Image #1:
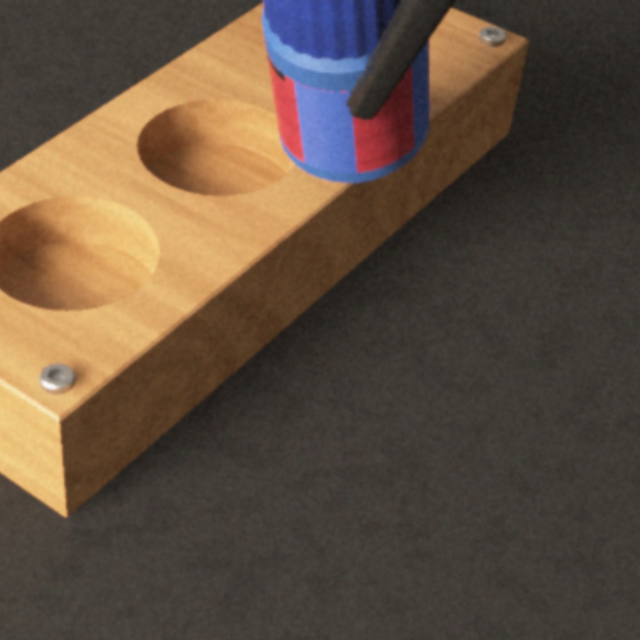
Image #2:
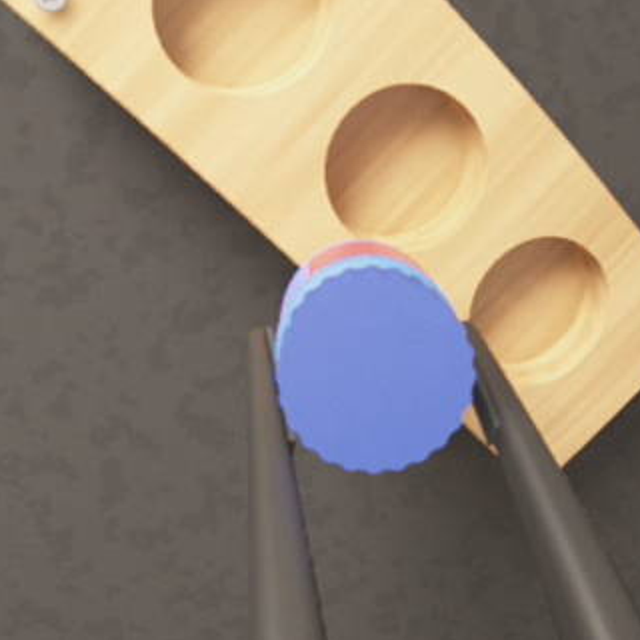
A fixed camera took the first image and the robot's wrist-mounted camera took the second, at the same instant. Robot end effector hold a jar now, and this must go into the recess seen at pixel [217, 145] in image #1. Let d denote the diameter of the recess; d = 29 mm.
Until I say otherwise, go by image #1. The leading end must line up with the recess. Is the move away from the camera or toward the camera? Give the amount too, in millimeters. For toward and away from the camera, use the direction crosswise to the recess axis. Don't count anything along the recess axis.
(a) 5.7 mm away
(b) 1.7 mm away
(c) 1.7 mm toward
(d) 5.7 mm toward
a
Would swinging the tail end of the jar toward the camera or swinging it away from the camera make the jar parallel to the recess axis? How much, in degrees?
away, 14°
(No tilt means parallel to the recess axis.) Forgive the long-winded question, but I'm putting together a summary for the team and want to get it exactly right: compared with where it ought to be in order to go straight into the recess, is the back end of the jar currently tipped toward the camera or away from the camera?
Toward
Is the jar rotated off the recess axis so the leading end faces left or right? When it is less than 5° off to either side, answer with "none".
right
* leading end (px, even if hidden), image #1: [354, 131]
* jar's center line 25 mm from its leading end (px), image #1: [345, 23]
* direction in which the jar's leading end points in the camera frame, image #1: [0.15, 0.50, 0.86]
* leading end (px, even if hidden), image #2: [360, 316]
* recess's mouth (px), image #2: [407, 169]
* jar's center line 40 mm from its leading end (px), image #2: [375, 374]
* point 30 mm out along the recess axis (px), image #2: [472, 216]
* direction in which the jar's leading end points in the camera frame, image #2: [0.20, -0.14, 0.97]
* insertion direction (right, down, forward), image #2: [-0.02, -0.32, 0.95]
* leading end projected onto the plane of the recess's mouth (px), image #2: [347, 297]
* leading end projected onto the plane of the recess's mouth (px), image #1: [349, 174]
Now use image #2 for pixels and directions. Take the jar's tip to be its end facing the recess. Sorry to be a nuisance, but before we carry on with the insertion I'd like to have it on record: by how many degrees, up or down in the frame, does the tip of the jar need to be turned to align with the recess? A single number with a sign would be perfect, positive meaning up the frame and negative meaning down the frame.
+11°
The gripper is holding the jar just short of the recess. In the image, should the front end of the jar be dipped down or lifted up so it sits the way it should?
up
